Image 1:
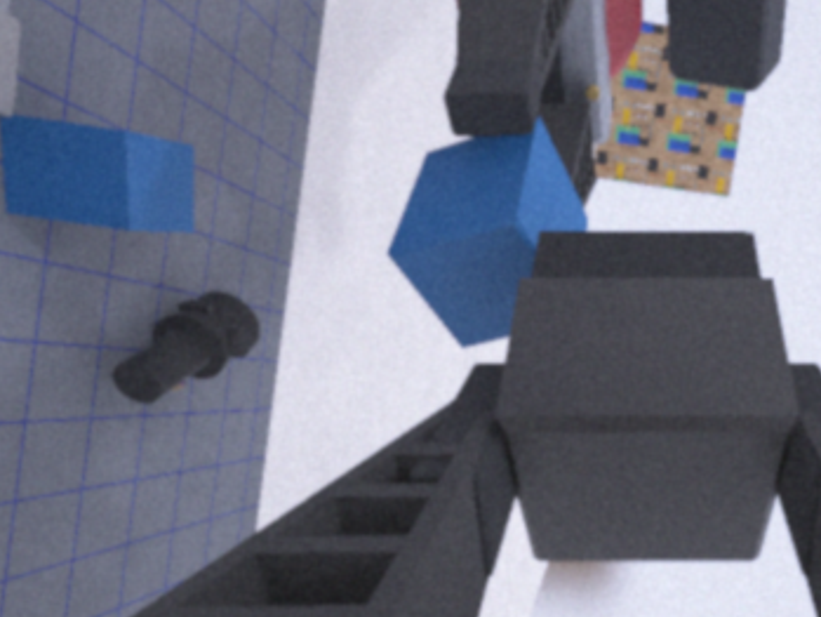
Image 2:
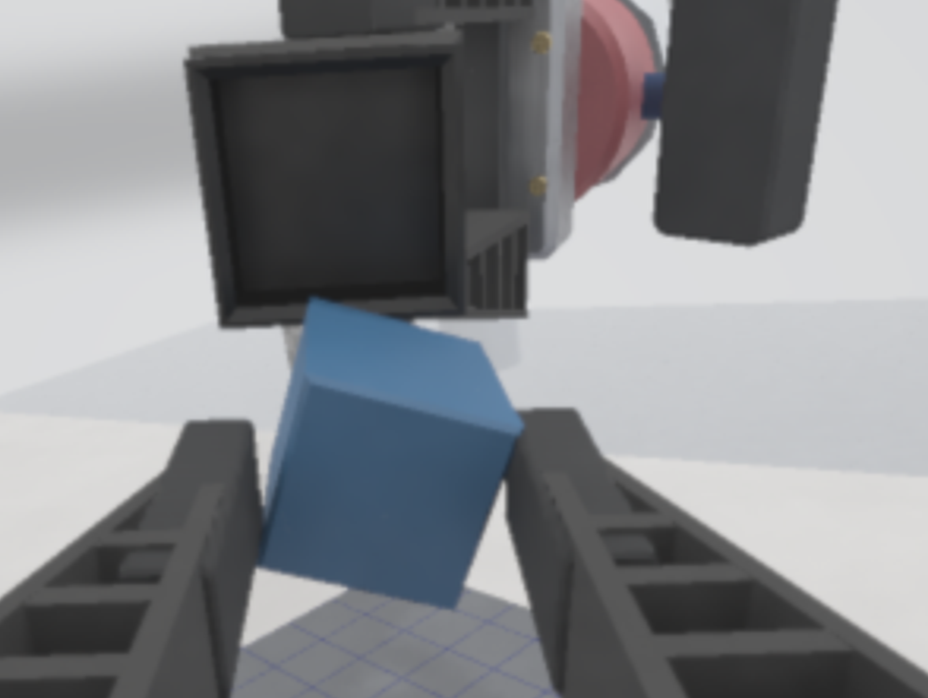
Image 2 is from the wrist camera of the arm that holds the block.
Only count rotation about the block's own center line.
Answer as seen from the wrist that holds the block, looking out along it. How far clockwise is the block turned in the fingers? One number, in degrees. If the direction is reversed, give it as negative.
18
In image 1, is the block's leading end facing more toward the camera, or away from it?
toward
